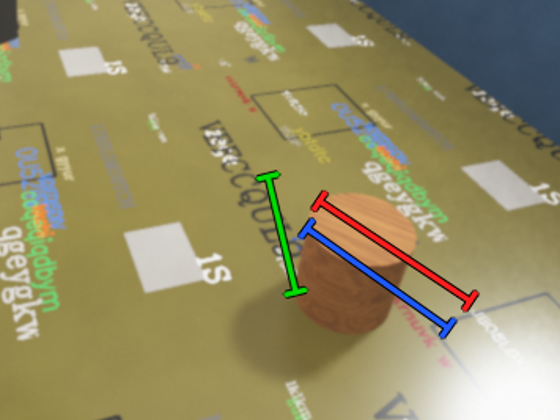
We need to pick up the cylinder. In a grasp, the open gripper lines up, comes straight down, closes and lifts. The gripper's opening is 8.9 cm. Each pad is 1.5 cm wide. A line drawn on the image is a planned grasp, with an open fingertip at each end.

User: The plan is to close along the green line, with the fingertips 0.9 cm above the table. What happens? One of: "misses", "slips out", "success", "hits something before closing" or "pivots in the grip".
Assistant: hits something before closing
